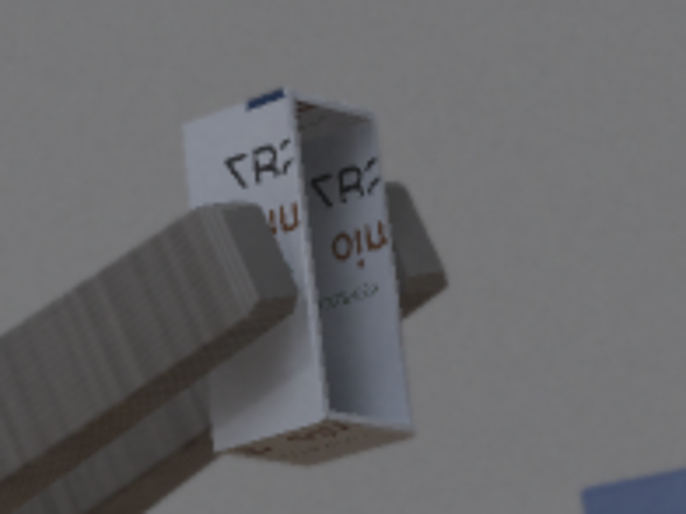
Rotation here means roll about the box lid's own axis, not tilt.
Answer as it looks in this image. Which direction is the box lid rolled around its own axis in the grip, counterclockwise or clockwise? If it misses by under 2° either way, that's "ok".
Clockwise
